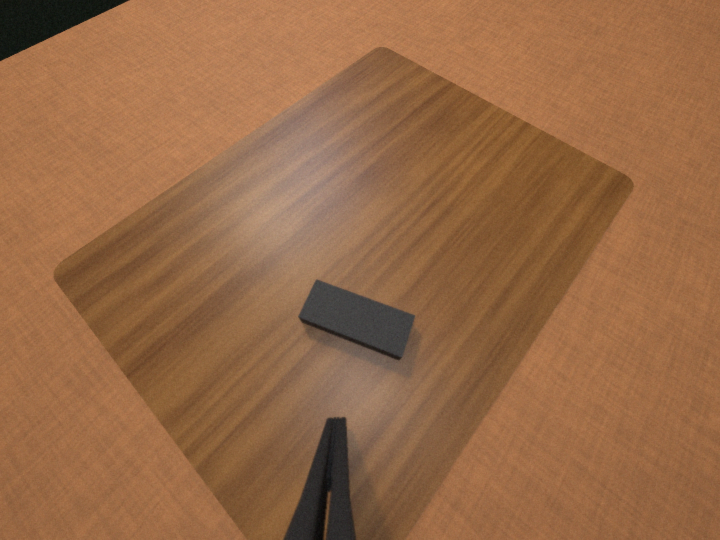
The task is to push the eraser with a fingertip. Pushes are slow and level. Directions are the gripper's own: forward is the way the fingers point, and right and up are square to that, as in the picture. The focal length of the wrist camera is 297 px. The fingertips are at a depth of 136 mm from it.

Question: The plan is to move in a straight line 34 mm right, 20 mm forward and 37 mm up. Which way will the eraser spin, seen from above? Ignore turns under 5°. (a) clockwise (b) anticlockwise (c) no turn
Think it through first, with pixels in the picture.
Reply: The push goes from (336, 422) to (403, 330).
In the picture, it goes mostly up.
The center of mass is at (356, 319).
The push's line passes right of the center of mass.
Pushing up, right of the center of mass, turns it counterclockwise.
Answer: b
